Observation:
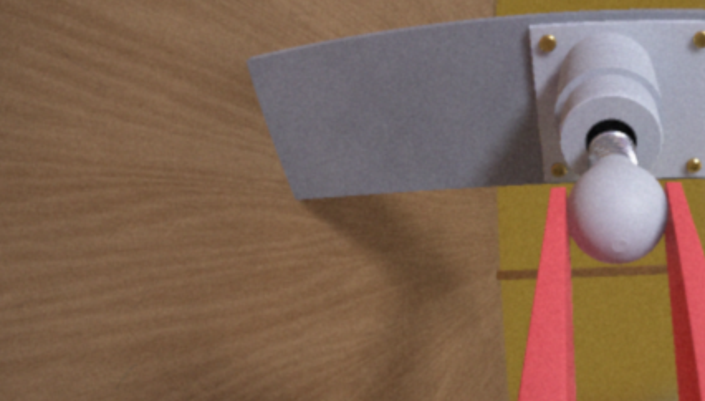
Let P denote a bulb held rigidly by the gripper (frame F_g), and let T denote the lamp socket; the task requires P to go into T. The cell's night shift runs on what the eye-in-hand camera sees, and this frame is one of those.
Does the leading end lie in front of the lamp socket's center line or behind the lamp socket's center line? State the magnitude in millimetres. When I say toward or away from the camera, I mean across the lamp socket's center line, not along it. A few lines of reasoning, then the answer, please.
Leading end at x=611, y=151, lamp socket at x=611, y=142
Gap along the axis ≈ 1.8 mm
Pushed straight in, it lands at x=611, y=148
Its miss has a component of 6.3 px away from the viewer
Scale that way ≈ 3.52 px/mm
Offset = 6.3 / 3.52 = 1.8 mm
Answer: 1.8 mm behind

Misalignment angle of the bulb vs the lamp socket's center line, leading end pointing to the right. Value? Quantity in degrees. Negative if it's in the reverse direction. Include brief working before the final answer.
Leading end at x=611, y=151
30 mm back along its center line: x=618, y=227
If it were straight, that would be at x=616, y=227
The difference has a component of 1.8 px to the right
At about 5.04 px/mm, that's 1.8 / 5.04 = 0.4 mm
Its tail end leans asin(0.4 / 30) = 1° that way, so its leading end points to the left
Answer: -1

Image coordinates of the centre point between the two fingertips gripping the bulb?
x=615, y=195

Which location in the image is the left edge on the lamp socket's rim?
x=584, y=143

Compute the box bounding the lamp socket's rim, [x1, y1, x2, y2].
[584, 118, 637, 164]

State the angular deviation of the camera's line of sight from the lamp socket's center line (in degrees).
29

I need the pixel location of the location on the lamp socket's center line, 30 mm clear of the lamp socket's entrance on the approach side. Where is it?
x=615, y=214

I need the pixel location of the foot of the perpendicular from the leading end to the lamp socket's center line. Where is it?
x=611, y=145
